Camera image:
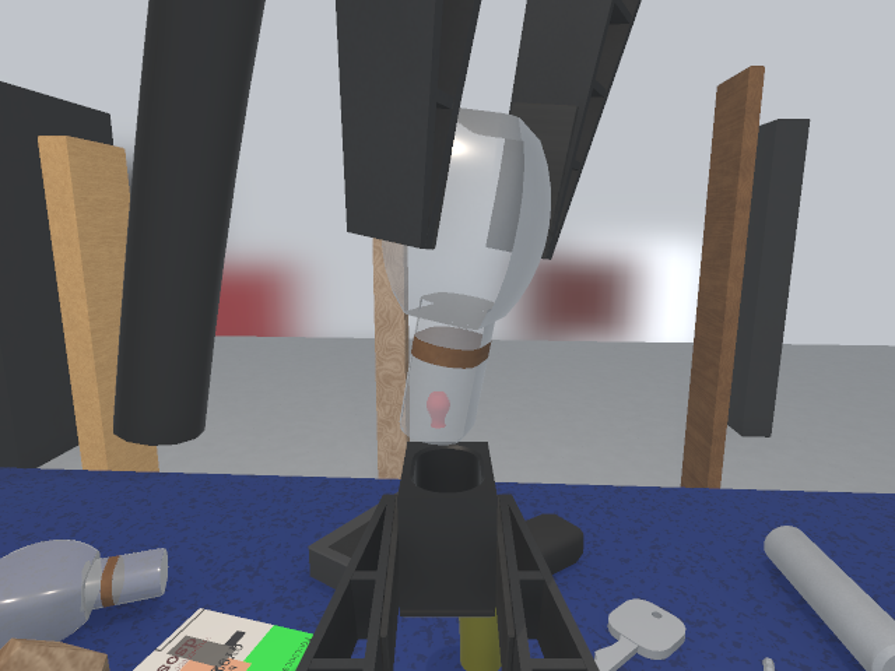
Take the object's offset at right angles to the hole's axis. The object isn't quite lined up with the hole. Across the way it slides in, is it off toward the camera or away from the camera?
toward

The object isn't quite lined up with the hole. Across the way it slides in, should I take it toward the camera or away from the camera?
away

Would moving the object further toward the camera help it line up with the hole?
No

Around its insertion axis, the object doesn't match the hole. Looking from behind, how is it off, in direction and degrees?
Clockwise by 19°

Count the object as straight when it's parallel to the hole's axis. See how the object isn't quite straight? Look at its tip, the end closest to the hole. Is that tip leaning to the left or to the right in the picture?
Left

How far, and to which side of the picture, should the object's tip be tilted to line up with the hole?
10° to the right

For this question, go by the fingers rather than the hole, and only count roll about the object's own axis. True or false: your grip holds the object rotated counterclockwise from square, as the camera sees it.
True

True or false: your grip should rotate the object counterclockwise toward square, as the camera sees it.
False

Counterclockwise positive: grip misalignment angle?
+15°

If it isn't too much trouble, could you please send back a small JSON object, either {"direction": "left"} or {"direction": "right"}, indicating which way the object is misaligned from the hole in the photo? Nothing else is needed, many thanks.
{"direction": "left"}
